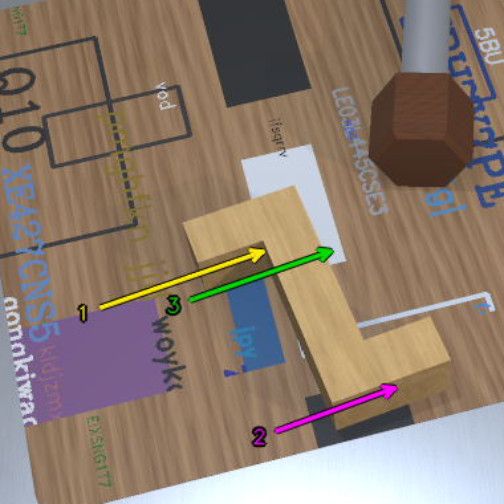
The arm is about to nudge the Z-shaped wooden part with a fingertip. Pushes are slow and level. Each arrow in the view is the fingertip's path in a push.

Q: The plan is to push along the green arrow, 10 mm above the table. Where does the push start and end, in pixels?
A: From [191, 299] to [330, 251]

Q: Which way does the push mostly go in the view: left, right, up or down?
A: right

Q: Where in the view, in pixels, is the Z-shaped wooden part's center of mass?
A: [314, 304]

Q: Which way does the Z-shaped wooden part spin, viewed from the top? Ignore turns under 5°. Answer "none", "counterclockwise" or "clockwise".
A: clockwise
